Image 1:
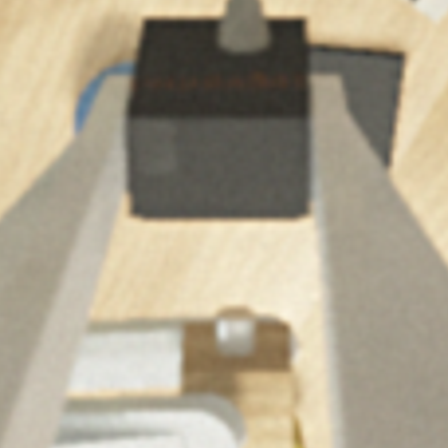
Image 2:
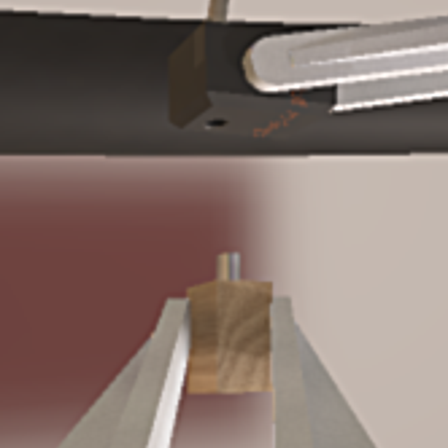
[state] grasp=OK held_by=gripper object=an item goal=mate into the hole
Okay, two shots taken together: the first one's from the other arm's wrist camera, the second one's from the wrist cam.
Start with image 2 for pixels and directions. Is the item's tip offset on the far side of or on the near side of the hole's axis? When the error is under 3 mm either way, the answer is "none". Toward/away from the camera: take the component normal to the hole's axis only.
none
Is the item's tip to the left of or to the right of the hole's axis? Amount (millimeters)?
2.1 mm right
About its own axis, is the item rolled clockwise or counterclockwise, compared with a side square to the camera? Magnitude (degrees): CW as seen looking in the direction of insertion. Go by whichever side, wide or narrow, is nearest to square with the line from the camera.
Hard to tell from this view: probably between 59° clockwise and 16° clockwise. I'd look again from closer, or from another side.
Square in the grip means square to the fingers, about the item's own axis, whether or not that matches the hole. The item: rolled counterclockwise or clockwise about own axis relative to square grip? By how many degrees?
24° clockwise
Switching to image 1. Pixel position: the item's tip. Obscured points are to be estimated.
[235, 313]
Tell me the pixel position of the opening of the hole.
[245, 145]
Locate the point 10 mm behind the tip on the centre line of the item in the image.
[236, 370]
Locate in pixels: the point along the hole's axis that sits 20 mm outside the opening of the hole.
[246, 268]
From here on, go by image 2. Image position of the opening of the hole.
[216, 123]
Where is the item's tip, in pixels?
[228, 255]
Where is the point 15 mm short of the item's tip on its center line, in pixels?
[229, 333]
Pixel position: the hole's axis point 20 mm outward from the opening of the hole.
[217, 222]
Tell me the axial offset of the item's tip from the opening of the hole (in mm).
26.5
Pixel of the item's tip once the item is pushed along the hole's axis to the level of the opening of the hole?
[226, 122]
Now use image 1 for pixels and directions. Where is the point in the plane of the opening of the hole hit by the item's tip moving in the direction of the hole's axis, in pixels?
[233, 151]
